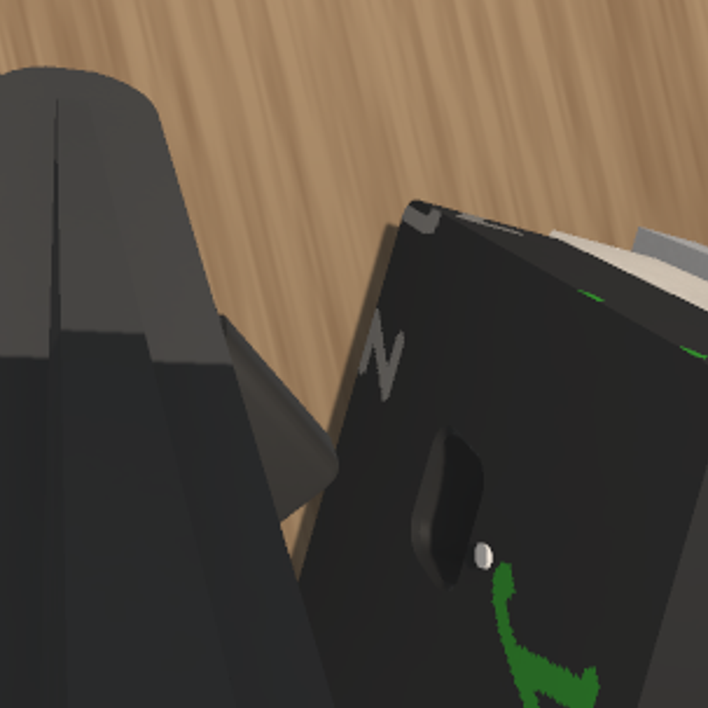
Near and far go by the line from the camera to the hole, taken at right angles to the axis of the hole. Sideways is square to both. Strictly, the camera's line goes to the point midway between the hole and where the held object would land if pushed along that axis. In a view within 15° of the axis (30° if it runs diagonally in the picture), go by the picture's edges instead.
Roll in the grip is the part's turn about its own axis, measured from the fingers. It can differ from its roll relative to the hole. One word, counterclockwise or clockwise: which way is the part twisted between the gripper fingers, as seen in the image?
counterclockwise
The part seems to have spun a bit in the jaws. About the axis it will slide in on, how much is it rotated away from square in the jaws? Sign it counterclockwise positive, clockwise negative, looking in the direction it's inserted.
22°
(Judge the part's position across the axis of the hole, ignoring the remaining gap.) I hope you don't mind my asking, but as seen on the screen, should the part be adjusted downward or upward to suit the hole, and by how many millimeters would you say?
Upward, 2.1 mm
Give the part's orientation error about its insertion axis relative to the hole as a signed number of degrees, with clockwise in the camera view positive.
5°
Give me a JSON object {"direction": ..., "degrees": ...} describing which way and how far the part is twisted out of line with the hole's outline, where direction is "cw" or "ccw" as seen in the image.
{"direction": "cw", "degrees": 5}
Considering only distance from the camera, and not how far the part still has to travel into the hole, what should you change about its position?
Move it closer to the camera
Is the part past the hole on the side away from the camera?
Yes
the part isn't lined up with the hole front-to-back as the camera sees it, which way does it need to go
forward, toward the camera
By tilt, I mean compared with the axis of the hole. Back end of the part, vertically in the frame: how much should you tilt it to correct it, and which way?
32°, down
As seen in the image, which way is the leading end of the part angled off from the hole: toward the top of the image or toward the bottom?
bottom
